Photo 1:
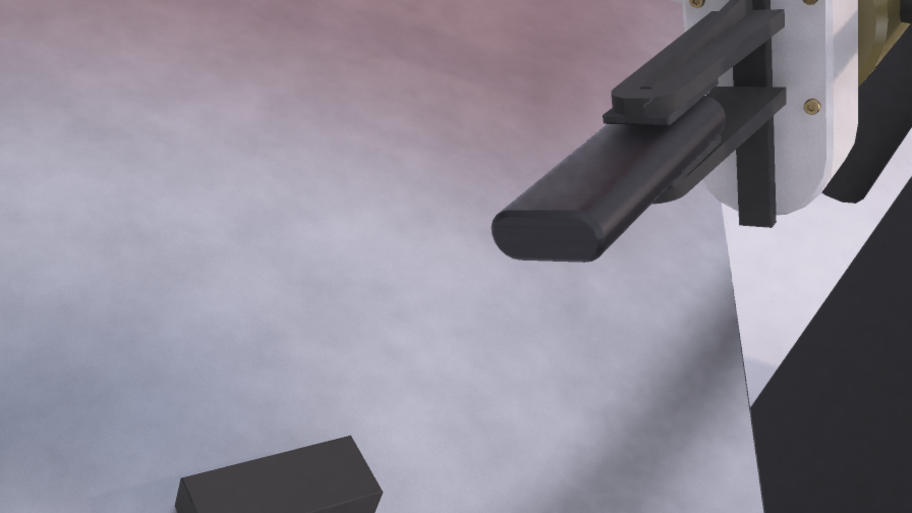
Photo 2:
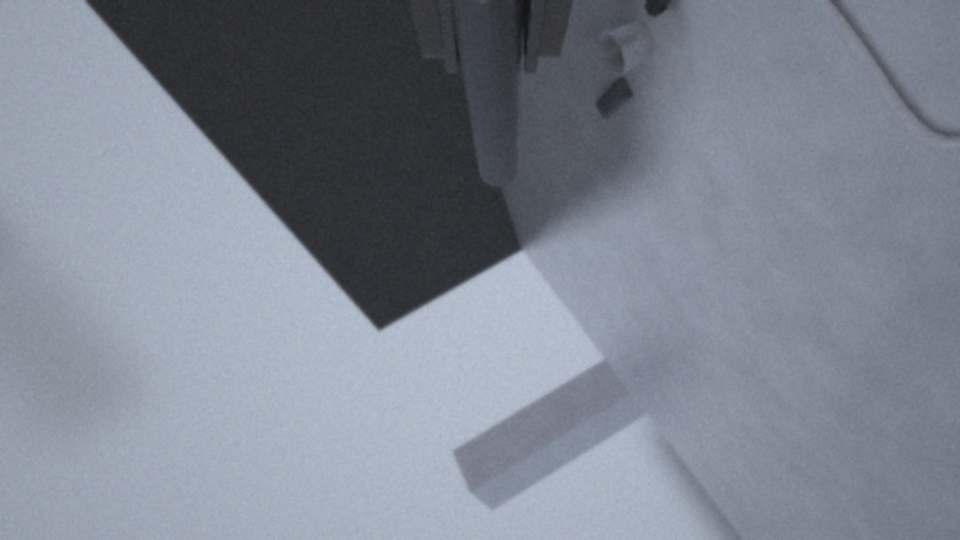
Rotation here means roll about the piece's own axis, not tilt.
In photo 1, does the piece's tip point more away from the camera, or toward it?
toward

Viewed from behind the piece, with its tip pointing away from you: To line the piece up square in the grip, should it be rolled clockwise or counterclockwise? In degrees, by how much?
5 degrees counterclockwise

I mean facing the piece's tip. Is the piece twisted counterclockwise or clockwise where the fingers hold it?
counterclockwise

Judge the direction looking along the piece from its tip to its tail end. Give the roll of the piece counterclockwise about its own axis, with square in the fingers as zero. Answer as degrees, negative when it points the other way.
+5
